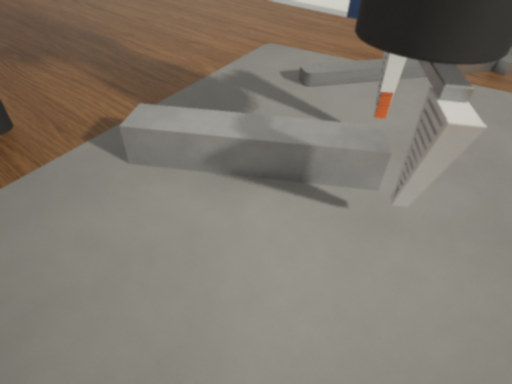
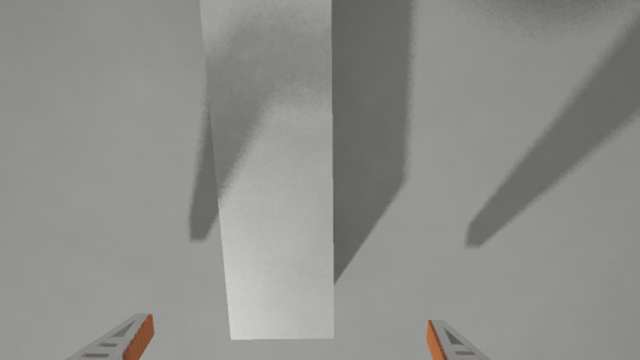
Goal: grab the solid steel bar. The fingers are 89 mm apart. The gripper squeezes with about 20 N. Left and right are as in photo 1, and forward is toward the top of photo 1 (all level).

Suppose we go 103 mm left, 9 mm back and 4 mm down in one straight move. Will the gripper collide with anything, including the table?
No.
